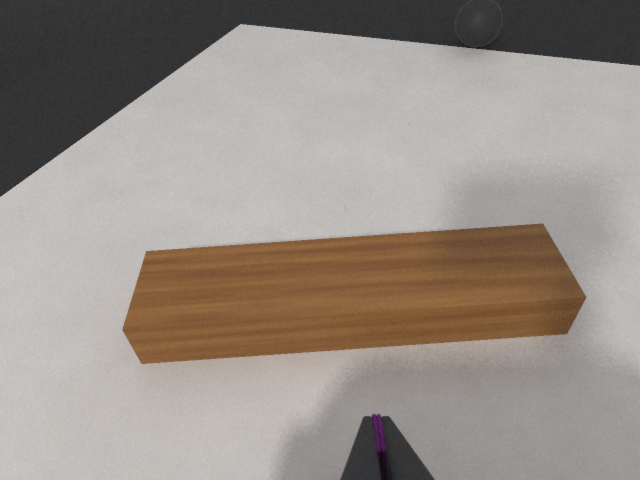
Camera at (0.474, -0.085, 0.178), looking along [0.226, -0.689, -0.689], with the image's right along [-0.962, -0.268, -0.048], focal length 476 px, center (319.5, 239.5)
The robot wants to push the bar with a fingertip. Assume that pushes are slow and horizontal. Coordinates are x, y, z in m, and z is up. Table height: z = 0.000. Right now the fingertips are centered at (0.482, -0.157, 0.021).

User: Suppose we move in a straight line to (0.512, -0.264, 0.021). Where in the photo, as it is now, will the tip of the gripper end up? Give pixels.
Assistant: (357, 214)

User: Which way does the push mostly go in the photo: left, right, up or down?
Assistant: up

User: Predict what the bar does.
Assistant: It slides, and turns counterclockwise by about 35° (seen from above).
